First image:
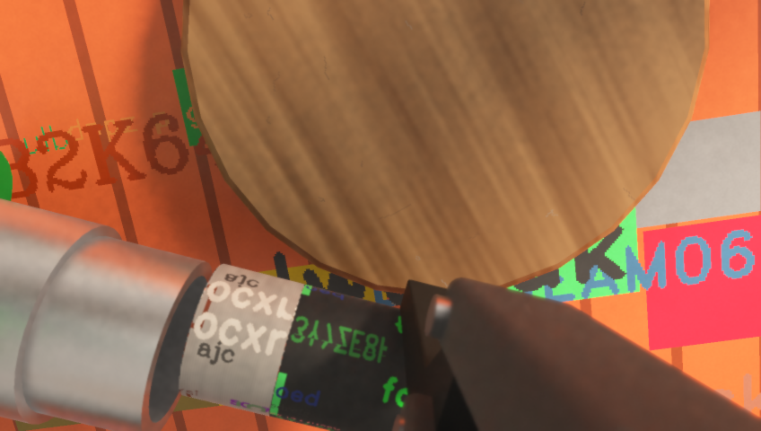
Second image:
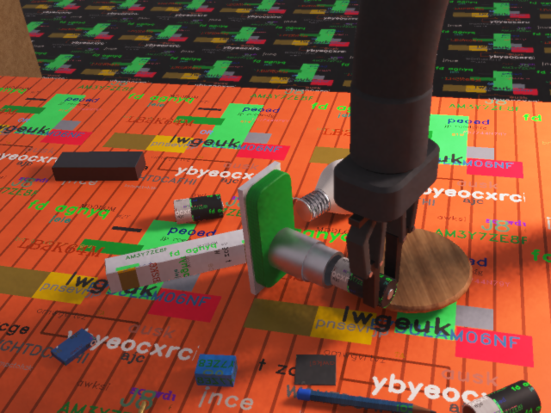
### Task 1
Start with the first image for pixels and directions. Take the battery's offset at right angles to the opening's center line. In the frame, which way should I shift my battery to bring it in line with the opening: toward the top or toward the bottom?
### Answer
bottom
